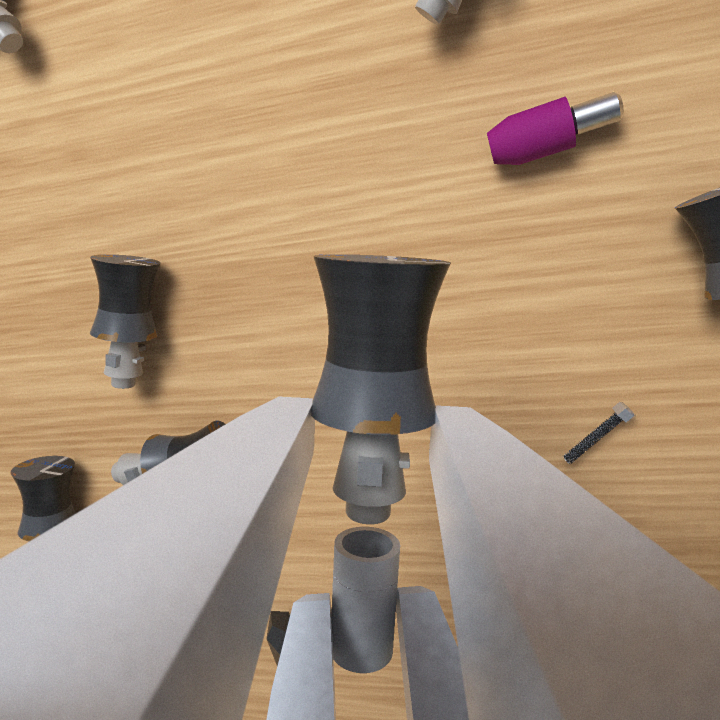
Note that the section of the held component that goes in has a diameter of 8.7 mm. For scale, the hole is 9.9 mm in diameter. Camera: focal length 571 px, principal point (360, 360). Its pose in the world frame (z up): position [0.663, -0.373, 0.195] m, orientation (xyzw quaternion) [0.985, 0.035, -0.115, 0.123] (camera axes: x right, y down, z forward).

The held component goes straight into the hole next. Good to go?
Yes. It's lined up and straight, so guide it straight in.
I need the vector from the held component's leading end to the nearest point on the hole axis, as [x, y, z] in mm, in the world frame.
[0.2, 0.0, 0.0]
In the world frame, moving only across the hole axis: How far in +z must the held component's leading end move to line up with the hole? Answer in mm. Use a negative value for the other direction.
0.0
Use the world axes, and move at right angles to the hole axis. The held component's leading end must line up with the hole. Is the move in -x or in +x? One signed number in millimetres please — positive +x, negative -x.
0.2
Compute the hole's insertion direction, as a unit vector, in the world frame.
[0.00, -1.00, 0.03]
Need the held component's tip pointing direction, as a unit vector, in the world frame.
[0.00, -1.00, 0.03]
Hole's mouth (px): (367, 543)
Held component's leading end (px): (367, 513)
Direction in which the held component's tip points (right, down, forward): [-0.05, 0.97, 0.23]
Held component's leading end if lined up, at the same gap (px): (368, 513)
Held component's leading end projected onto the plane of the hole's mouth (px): (366, 543)
